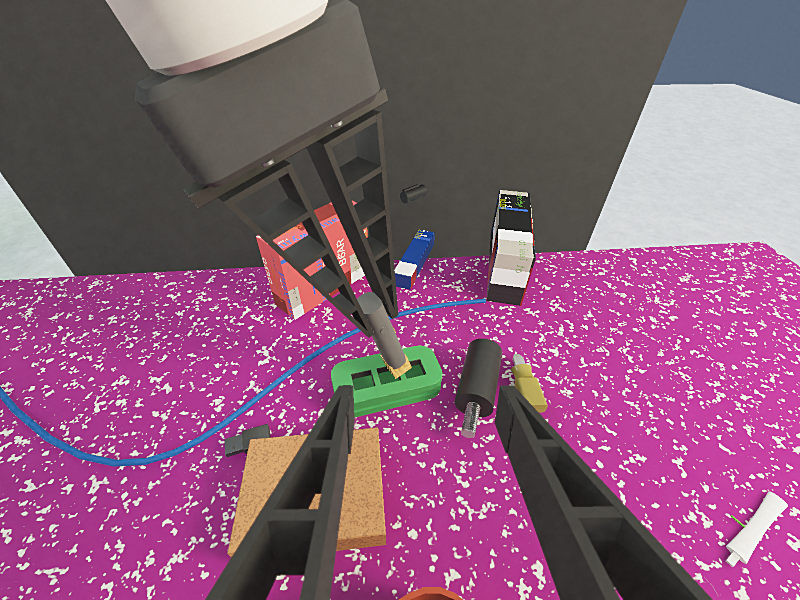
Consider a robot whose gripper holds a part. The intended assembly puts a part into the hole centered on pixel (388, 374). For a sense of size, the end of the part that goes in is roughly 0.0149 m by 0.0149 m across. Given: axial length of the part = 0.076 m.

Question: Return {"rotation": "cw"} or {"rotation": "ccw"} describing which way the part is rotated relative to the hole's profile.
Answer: {"rotation": "ccw"}

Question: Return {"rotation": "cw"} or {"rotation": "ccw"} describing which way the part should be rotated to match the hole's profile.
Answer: {"rotation": "cw"}

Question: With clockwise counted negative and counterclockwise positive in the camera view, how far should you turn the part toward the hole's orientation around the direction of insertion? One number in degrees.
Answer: -15°

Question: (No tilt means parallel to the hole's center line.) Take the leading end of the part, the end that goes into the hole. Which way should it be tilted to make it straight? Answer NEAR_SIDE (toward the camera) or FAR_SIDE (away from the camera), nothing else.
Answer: NEAR_SIDE

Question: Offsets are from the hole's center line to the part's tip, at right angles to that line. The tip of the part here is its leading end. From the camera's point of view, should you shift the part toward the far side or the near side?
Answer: The near side

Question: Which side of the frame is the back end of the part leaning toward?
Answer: Left

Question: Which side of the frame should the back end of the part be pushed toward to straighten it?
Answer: Right

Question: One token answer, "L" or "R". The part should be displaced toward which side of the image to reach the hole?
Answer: L

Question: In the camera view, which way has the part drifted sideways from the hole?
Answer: To the right

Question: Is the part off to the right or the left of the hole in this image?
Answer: The right

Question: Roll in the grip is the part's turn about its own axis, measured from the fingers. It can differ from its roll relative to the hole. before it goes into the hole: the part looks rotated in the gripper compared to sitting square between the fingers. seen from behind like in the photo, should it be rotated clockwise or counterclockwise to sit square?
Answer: counterclockwise
